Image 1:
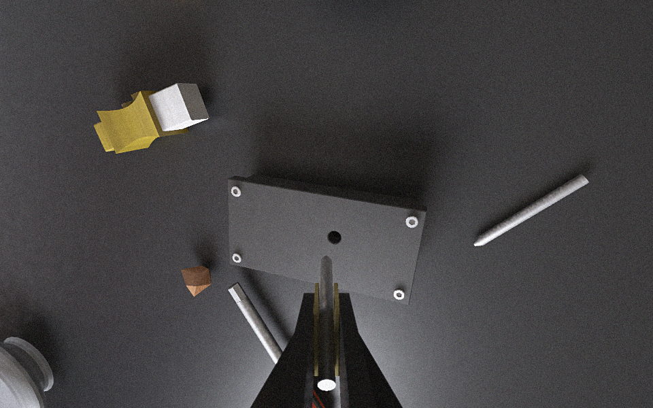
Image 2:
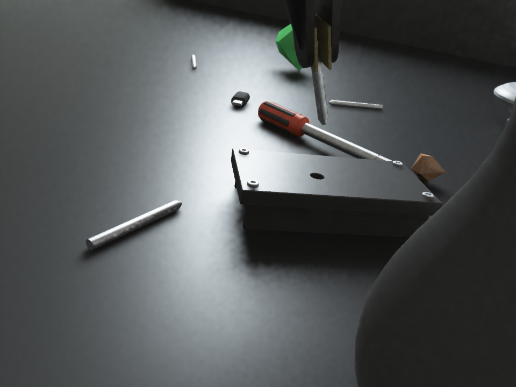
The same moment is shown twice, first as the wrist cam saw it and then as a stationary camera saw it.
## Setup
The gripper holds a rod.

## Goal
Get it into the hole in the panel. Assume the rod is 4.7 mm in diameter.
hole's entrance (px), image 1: (334, 237)
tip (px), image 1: (326, 257)
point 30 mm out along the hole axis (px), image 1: (315, 266)
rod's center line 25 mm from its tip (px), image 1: (326, 304)
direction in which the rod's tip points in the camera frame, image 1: [0.00, -0.50, 0.87]
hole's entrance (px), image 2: (317, 176)
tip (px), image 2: (324, 124)
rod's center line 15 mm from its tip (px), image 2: (319, 92)
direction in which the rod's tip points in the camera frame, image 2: [0.17, 0.93, 0.32]
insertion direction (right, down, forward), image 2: [-0.14, 0.88, 0.45]
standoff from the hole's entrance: 28 mm
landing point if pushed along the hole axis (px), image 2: (312, 179)
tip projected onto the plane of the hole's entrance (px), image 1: (342, 231)
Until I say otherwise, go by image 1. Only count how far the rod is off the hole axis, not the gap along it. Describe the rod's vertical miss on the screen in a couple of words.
Too far up
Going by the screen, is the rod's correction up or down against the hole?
The correction is down on the screen.
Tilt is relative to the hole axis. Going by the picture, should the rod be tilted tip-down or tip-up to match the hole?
tip-down
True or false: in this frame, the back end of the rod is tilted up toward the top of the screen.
False
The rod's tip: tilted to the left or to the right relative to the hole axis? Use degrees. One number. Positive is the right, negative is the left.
-15.9
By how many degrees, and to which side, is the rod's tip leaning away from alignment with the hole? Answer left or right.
15.9 degrees, left
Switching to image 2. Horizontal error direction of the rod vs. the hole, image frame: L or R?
L
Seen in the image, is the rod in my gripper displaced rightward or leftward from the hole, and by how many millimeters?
Leftward, 2 mm
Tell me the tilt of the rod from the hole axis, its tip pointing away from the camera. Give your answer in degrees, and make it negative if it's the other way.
-4.4
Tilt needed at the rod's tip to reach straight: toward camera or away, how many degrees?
Away, 4.4°
